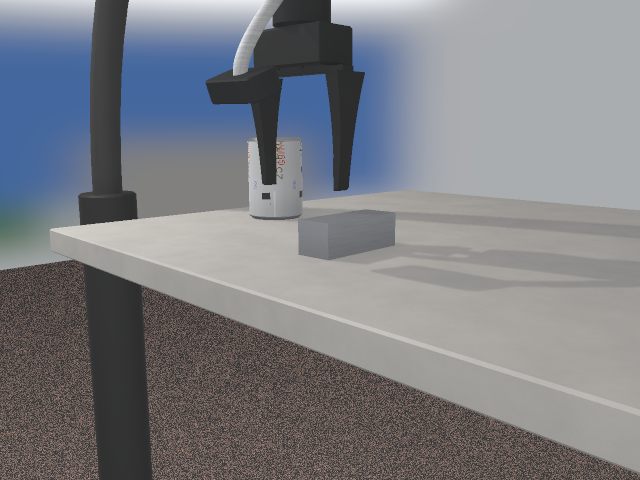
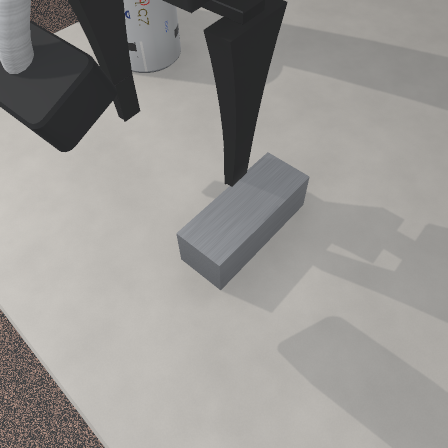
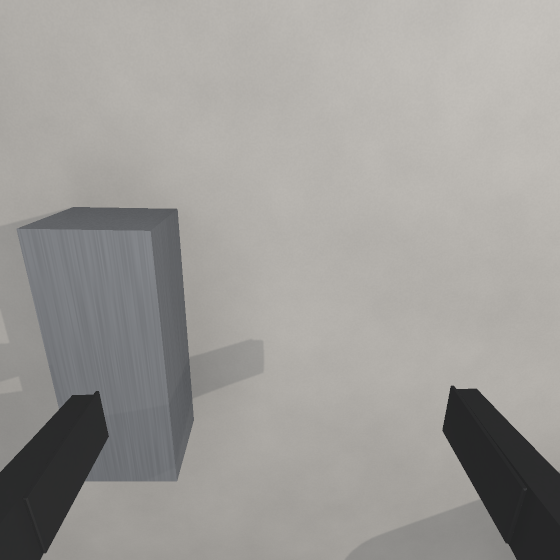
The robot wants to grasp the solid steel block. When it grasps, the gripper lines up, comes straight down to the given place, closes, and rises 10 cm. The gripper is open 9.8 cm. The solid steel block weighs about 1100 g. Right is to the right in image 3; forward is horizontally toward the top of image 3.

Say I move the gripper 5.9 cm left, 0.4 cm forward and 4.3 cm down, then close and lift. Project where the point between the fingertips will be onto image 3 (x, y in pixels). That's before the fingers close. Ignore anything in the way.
(120, 328)

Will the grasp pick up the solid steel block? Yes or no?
Yes

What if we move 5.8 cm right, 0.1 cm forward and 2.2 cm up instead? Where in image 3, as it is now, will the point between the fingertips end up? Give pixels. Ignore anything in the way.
(521, 470)

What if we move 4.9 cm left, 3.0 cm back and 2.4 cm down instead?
(144, 433)
